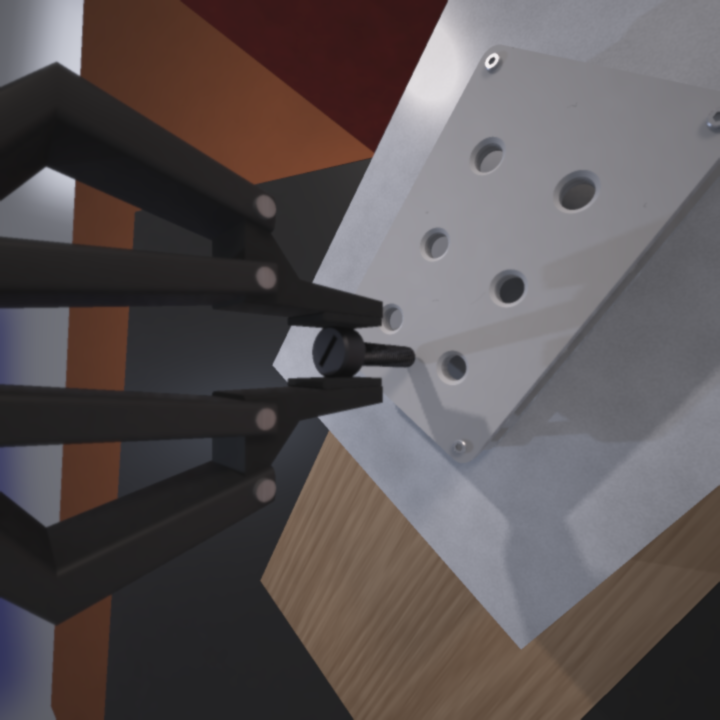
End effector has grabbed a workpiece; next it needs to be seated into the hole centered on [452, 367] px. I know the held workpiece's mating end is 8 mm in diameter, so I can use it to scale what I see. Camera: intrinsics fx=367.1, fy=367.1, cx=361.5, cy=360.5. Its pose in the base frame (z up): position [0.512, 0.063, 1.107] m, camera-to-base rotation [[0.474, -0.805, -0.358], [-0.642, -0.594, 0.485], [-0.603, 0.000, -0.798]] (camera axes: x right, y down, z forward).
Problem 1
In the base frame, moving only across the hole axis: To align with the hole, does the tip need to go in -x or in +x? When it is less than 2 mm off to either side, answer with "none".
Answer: +x
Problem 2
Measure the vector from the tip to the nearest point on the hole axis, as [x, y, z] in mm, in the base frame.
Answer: [6.6, -15.3, 0.0]
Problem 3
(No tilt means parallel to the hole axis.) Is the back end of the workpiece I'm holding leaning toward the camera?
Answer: No.
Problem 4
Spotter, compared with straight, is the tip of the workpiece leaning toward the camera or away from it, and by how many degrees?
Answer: Toward the camera, 4°
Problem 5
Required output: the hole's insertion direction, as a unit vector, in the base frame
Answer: [0.00, 0.00, -1.00]
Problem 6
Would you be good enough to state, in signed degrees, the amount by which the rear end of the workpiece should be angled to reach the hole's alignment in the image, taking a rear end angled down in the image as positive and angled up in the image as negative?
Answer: +2°
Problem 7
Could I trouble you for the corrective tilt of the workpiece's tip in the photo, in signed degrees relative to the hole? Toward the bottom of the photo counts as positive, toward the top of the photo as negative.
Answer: -2°
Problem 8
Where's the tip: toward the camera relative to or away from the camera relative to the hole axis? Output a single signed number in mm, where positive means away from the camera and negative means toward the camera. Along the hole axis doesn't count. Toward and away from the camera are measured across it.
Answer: 16.2
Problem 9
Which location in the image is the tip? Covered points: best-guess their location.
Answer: [407, 357]
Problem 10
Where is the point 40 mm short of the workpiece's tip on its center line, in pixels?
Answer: [329, 351]
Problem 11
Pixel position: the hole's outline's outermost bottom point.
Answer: [452, 381]
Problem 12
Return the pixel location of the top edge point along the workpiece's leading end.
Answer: [407, 346]
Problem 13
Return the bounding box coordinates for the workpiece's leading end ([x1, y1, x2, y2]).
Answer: [398, 346, 415, 367]
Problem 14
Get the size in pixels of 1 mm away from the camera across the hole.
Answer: 2.7
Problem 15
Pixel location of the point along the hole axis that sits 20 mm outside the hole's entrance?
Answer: [425, 368]
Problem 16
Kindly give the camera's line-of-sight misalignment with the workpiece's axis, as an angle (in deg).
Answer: 34 degrees
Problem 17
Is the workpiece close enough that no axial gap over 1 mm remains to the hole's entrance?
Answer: no
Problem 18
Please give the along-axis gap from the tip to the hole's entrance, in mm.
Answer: 3.4 mm
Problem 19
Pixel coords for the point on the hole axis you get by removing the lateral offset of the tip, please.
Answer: [448, 367]
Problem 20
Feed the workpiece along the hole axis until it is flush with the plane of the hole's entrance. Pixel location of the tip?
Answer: [411, 357]
